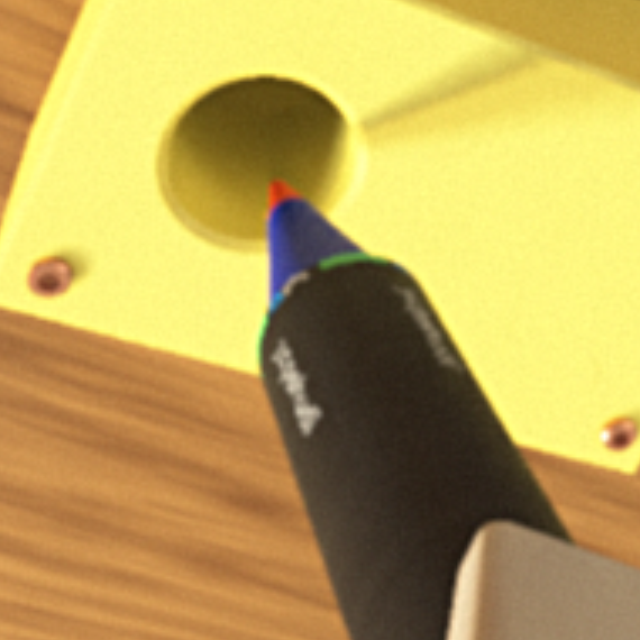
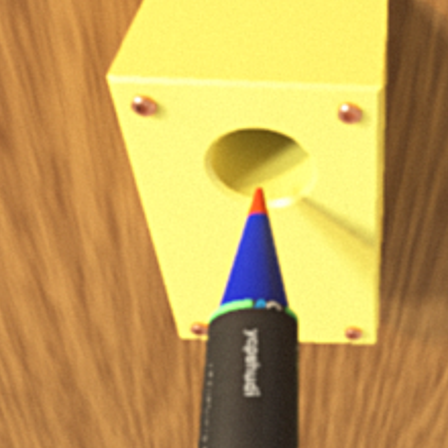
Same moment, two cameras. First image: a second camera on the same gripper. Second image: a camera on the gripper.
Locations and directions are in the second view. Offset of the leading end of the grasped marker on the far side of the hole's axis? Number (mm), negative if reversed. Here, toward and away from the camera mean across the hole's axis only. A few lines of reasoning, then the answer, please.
The second view: leading end at x=259, y=189, hole at x=261, y=169
The first view: leading end at x=276, y=186, hole at x=263, y=164
Let g be the gap along the axis, d the offset away from the second view's camera, and s the offset to the right in the second view
s ≈ 0.5 mm
In the second view it looks 3.7 mm out along the axis: 0.72 g + 0.7 d = 3.7
In the first view it looks 1.2 mm across the axis (right is positive): 0.79 d + 0.62 s = 1.2
Solving: g = 4.0 mm, d = 1.1 mm
Final answer: 1.1
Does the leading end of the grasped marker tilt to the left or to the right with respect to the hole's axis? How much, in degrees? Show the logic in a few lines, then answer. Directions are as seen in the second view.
Leading end at x=259, y=189
30 mm back along its center line: x=253, y=340
If it were straight, that would be at x=230, y=326
The difference has a component of 25.7 px to the right
At about 6.33 px/mm, that's 25.7 / 6.33 = 4.1 mm
Its rear end leans asin(4.1 / 30) = 8° that way, so its leading end points to the left
Final answer: left, 8 deg
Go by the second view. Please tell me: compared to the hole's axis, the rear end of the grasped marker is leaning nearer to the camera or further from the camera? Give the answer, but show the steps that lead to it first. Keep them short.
If it were straight, the grasped marker would be seen about 47° from end-on
It's seen about 55° from end-on
Its rear end leans 55 - 47 = 8° further from the camera, so its leading end points nearer to the camera
Final answer: further
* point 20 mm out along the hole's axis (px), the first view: x=267, y=274
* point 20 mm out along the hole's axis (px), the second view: x=243, y=251
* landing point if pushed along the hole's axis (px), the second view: x=262, y=174
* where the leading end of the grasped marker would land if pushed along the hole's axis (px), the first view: x=275, y=166
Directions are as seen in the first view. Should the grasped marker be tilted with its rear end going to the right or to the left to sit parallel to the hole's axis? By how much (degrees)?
left, 10 deg
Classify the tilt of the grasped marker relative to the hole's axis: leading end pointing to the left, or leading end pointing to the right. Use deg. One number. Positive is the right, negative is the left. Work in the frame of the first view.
-10
